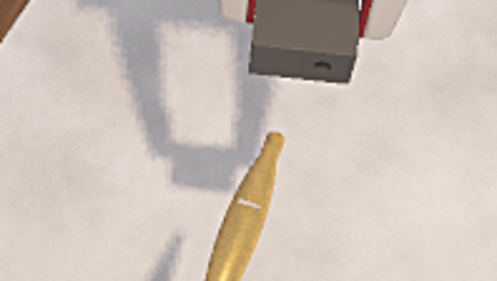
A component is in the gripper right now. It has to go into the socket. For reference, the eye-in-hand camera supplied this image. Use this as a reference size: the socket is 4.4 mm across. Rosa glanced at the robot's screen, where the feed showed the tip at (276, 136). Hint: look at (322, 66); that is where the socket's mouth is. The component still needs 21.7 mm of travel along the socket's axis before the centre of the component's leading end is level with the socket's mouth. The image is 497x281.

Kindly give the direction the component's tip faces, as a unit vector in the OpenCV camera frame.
[0.34, -0.71, 0.61]
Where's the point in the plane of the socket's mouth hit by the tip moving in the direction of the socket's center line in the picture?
(283, 54)
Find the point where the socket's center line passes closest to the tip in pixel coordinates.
(317, 149)
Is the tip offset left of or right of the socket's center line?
left
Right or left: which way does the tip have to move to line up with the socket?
right
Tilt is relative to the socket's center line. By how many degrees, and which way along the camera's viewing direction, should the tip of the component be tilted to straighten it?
7° toward the camera
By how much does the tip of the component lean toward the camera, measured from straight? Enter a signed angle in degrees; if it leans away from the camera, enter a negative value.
-7°
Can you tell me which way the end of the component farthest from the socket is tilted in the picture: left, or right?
Left
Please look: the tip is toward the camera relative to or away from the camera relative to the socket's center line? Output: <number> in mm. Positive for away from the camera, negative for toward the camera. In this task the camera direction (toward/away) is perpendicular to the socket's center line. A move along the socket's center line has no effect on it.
-4.1
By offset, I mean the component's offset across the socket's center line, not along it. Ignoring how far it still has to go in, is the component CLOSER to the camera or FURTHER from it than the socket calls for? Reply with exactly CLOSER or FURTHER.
CLOSER
